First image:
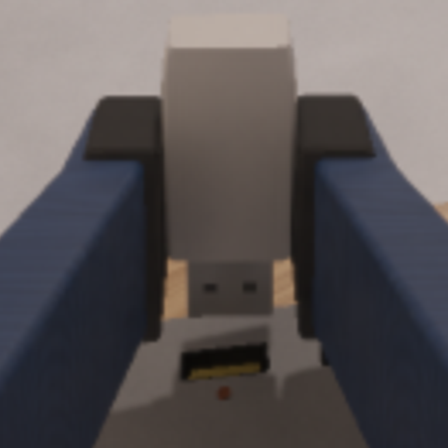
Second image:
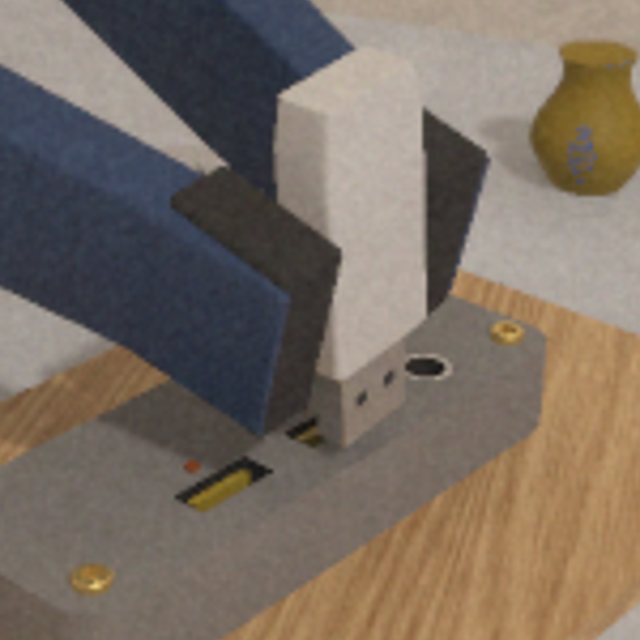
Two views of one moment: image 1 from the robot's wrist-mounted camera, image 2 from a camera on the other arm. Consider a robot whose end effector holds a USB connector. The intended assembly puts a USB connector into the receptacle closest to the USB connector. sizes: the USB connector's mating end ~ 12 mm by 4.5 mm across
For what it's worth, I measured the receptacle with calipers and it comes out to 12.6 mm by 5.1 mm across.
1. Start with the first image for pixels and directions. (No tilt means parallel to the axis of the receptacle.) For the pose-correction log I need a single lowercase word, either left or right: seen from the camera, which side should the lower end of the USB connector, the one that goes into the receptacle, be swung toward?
right

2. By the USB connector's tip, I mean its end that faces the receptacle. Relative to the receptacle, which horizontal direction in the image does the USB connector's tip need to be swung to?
Right

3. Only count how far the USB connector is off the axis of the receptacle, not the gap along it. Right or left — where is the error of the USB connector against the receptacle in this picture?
Right

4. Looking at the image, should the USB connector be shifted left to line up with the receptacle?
Yes

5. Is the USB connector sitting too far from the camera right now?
Yes
